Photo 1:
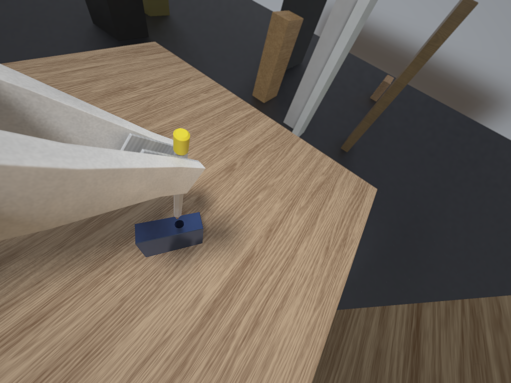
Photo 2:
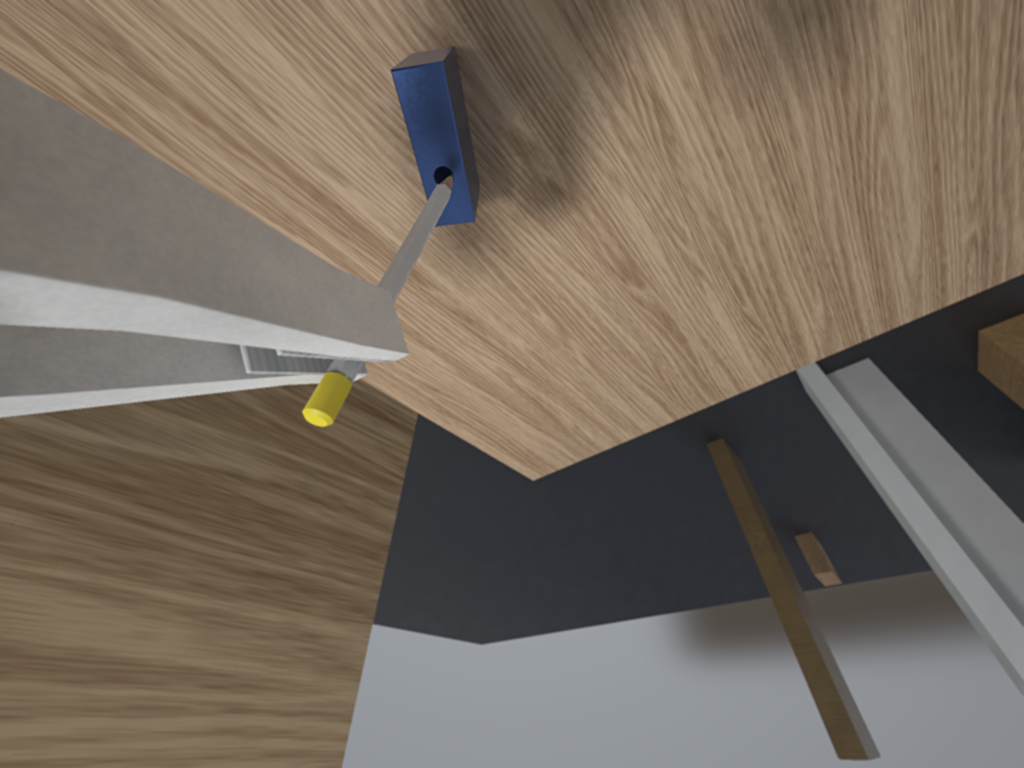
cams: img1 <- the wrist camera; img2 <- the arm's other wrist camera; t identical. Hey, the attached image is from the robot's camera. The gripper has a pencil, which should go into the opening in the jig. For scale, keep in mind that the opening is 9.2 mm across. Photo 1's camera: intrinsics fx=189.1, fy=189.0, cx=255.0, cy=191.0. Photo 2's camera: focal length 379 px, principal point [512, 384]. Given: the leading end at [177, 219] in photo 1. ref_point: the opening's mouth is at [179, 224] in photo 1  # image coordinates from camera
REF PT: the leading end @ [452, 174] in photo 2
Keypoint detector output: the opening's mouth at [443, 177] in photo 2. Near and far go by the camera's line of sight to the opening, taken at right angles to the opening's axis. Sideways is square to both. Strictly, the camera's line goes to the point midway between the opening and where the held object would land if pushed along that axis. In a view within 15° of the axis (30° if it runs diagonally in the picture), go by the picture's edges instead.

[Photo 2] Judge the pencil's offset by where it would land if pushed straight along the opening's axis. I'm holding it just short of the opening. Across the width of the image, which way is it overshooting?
To the right.

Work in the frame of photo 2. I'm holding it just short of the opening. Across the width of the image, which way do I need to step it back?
To the left.

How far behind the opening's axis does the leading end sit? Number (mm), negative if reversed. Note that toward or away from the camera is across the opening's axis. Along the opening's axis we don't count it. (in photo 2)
-4

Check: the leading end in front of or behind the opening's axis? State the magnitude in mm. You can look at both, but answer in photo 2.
in front, 4 mm

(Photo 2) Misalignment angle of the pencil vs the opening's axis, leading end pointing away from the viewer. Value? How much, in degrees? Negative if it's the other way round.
-9

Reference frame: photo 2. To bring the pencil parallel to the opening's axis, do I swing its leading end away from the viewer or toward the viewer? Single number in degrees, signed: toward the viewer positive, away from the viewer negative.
-9

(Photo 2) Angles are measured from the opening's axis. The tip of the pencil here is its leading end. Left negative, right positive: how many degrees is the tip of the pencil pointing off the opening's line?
6°

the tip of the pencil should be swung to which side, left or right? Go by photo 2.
left
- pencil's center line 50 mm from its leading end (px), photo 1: [178, 200]
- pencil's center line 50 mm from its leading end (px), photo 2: [418, 236]
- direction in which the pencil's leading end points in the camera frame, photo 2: [0.16, -0.78, 0.60]
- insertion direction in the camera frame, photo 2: [0.00, -0.73, 0.68]
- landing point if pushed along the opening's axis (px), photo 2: [453, 172]
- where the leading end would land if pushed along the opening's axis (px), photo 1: [177, 220]
